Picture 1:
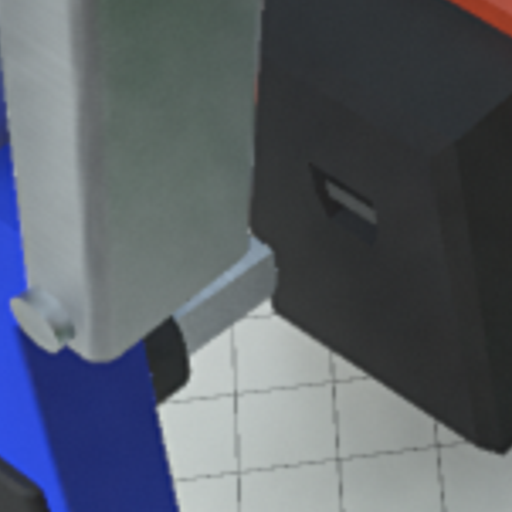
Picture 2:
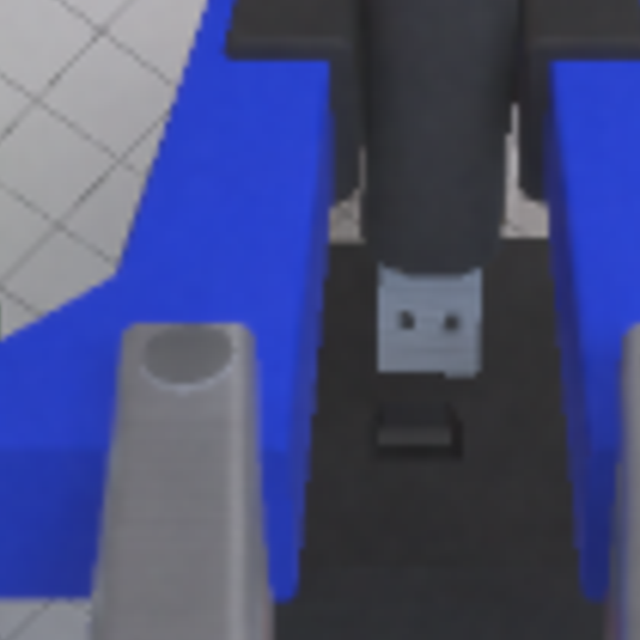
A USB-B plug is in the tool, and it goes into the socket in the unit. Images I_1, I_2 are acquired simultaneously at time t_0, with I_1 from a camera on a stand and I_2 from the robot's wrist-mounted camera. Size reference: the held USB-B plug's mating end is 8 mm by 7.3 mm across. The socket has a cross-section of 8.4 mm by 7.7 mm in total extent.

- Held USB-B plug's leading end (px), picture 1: [248, 254]
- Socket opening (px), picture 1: [345, 207]
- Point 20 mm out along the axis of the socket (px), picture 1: [194, 334]
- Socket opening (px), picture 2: [415, 429]
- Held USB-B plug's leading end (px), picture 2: [427, 344]
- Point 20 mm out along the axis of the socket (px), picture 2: [413, 239]
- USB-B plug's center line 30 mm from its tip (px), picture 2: [439, 36]
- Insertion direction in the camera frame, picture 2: [0.00, 0.88, 0.48]
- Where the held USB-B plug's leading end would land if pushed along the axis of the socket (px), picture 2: [428, 450]
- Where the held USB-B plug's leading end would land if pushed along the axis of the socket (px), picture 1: [333, 184]
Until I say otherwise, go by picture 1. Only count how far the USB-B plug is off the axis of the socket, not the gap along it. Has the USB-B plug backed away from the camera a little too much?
No
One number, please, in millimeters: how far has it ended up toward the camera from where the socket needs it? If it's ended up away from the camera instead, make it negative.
+1.5 mm
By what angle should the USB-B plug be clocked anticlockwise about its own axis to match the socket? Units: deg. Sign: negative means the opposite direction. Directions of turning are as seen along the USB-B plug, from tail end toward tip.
+1
